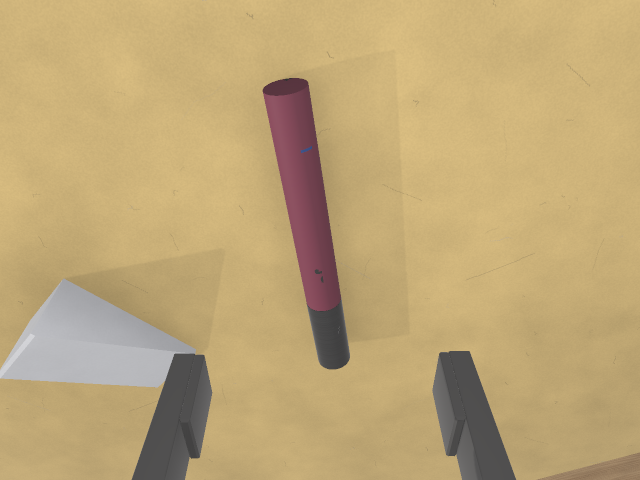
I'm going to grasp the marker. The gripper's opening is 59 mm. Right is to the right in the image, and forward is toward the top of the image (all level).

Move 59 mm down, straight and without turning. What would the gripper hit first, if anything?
Nothing

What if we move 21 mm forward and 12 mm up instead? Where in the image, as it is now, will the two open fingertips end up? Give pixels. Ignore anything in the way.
(187, 356) and (458, 354)

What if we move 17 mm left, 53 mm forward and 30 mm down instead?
(131, 136) and (370, 133)
